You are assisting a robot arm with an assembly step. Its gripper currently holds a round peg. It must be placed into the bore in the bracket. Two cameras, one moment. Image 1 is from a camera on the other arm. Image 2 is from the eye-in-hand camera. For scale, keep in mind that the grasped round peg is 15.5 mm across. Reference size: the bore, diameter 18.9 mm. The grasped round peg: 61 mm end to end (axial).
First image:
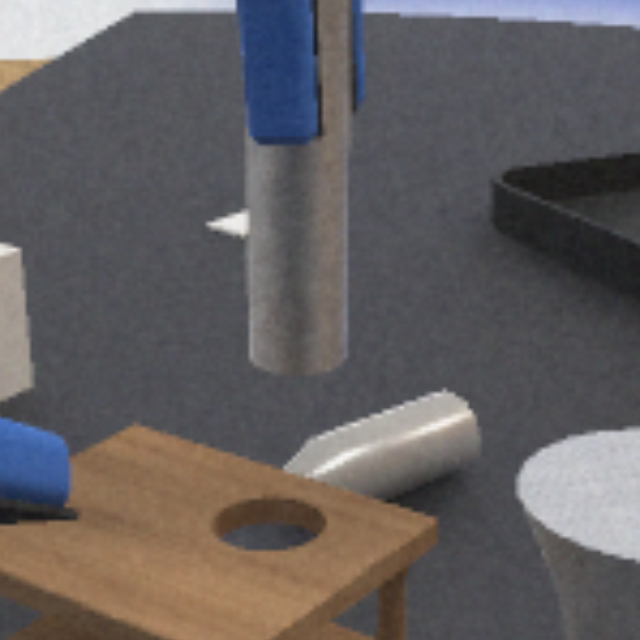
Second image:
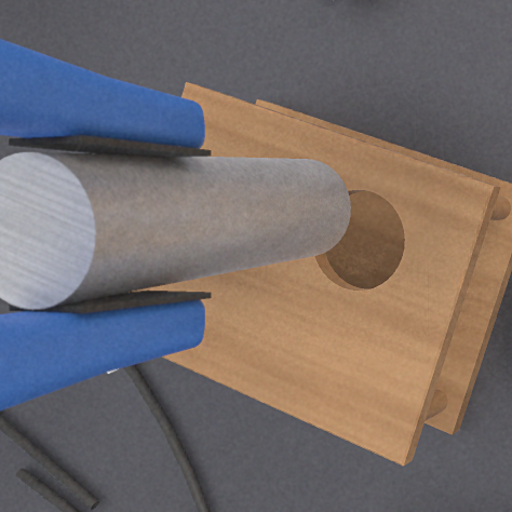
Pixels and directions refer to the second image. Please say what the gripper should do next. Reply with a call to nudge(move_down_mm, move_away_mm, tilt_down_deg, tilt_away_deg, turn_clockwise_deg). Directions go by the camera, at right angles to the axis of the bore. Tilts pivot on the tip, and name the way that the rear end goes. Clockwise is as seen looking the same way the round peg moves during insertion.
nudge(5.6, 3.8, -3, 1, 0)
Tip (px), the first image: (298,354)
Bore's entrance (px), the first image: (268,523)
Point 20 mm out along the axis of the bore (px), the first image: (265,413)
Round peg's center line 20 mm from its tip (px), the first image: (297,237)
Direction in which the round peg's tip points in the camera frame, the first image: [-0.03, 0.80, 0.60]
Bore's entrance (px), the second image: (357,240)
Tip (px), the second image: (305,207)
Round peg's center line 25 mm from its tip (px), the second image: (222,214)
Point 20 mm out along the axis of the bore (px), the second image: (308,242)
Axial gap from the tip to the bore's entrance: 28.3 mm
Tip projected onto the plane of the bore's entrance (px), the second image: (376,210)
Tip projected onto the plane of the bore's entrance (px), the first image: (301,511)

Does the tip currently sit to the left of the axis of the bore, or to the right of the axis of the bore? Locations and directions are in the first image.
Right

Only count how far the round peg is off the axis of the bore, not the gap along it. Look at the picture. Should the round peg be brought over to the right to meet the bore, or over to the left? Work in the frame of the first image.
left
